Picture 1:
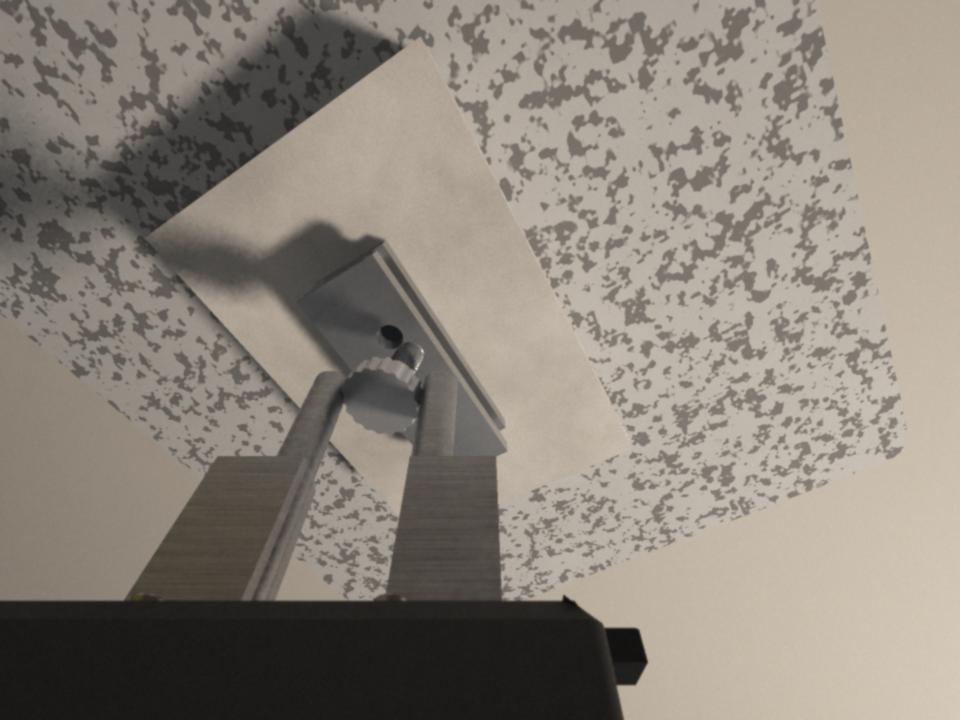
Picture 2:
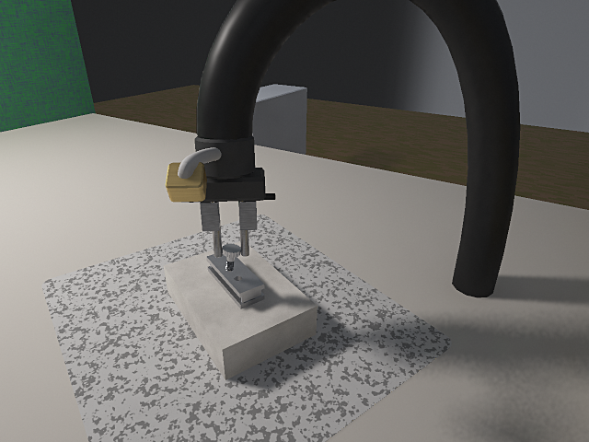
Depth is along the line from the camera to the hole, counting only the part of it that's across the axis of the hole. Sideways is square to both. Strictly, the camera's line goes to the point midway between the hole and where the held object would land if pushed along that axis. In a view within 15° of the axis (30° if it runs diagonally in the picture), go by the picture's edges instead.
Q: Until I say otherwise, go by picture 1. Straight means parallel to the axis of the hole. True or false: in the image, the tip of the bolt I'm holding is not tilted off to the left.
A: True
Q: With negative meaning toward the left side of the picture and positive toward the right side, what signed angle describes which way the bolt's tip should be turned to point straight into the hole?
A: -8°
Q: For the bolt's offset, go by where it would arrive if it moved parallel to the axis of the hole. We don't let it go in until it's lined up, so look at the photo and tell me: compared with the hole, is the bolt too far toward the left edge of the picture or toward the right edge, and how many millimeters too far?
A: Toward the right edge, 9.4 mm
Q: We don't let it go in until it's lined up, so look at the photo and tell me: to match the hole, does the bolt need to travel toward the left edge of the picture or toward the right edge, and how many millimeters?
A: Toward the left edge, 9.4 mm
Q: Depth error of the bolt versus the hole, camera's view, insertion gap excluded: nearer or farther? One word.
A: nearer
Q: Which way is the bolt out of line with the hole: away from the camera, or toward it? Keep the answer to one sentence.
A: It is out of line toward the camera.
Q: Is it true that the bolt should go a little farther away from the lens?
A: Yes
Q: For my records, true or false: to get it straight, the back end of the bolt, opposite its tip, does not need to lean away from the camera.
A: True
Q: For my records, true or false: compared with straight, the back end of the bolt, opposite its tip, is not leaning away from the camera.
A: False
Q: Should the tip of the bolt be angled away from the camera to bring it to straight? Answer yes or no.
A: yes
